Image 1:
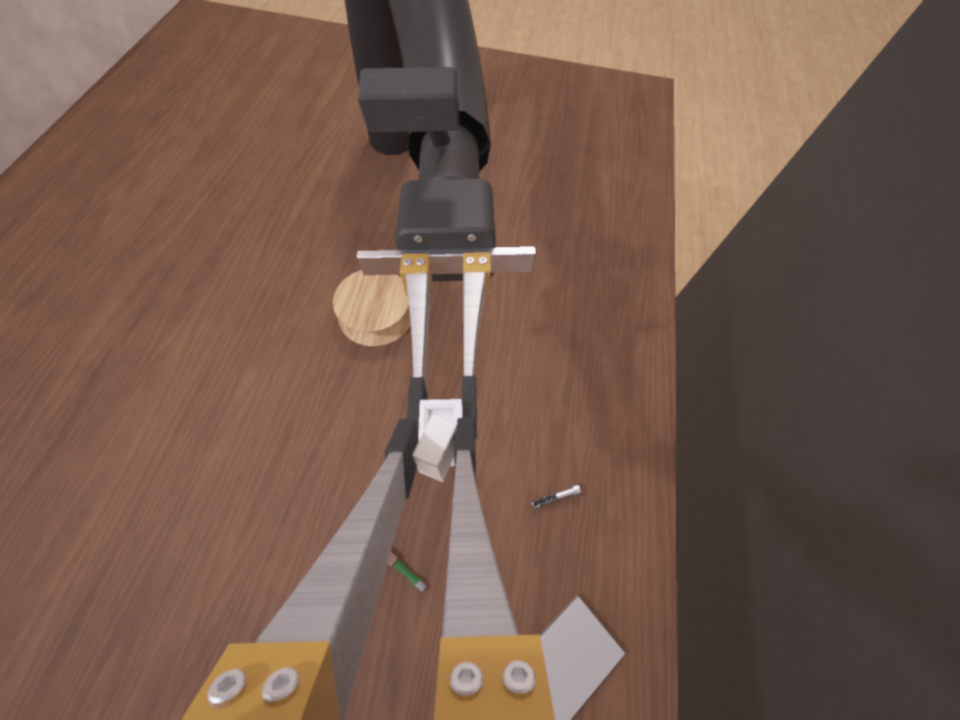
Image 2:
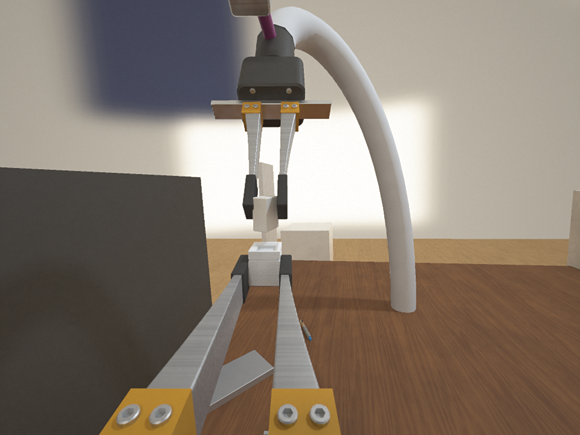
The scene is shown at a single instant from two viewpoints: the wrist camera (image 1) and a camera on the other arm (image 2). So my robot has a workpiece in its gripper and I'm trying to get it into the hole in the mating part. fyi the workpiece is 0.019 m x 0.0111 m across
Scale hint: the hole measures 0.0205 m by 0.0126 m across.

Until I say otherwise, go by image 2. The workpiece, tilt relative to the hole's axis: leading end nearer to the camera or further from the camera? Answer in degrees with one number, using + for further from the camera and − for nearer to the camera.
4
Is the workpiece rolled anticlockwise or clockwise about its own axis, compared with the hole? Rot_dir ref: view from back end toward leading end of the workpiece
clockwise
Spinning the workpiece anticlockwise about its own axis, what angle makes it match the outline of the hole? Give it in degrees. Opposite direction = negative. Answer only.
24
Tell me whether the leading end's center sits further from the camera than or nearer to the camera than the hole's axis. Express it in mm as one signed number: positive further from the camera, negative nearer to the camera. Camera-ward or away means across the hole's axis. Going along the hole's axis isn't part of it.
16.3
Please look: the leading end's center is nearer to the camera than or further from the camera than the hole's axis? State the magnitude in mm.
16.3 mm further
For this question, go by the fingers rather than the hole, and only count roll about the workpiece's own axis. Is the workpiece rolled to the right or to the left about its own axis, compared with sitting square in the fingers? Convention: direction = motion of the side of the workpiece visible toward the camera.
left
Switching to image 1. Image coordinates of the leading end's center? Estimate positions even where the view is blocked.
(440, 457)
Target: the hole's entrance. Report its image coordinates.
(440, 427)
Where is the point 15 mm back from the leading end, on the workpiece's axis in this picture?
(437, 447)
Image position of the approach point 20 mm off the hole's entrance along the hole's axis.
(436, 414)
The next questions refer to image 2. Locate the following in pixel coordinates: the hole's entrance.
(266, 246)
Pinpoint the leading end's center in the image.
(266, 229)
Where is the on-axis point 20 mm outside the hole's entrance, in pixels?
(265, 217)
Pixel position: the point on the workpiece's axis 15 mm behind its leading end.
(266, 209)
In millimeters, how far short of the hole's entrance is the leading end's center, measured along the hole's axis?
9.3 mm
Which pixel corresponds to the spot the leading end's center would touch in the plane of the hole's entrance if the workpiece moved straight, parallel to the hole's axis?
(266, 241)
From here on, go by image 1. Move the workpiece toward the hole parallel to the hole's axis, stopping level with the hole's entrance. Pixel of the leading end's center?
(442, 461)
